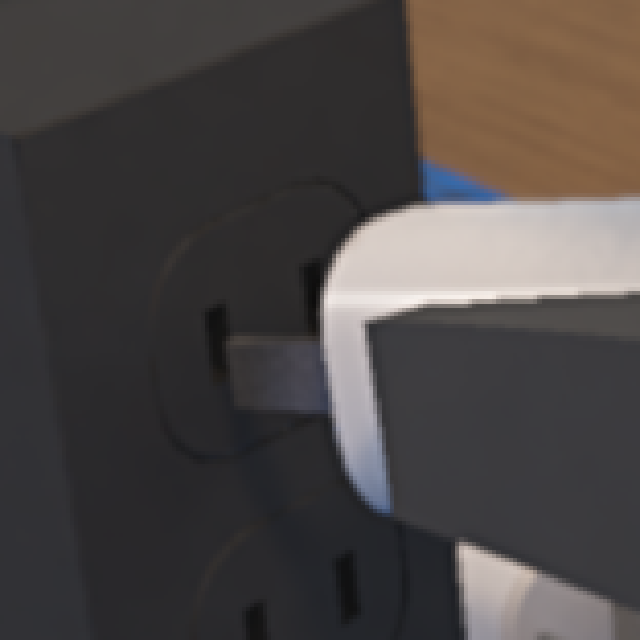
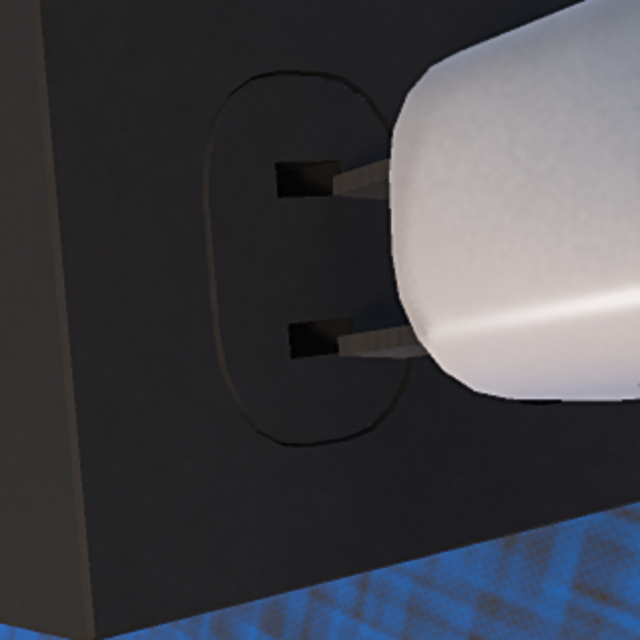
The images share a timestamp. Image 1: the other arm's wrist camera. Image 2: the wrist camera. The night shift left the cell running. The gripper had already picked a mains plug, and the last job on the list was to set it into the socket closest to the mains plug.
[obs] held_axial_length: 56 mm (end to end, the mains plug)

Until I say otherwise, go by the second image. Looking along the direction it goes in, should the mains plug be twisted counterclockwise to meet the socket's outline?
Yes.
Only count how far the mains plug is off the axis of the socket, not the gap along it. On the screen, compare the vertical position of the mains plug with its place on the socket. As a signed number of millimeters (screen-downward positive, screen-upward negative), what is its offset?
+1.3 mm
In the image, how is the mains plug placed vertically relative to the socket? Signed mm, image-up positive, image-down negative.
-1.3 mm
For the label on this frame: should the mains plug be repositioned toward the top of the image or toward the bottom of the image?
Top
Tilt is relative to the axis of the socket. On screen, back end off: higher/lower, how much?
Higher, 5°
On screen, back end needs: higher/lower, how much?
Lower, 5°
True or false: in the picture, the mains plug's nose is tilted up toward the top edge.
False
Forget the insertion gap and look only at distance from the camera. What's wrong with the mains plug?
Too far from the camera.
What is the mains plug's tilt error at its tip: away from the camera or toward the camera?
The tip is off by 10° away from the camera.
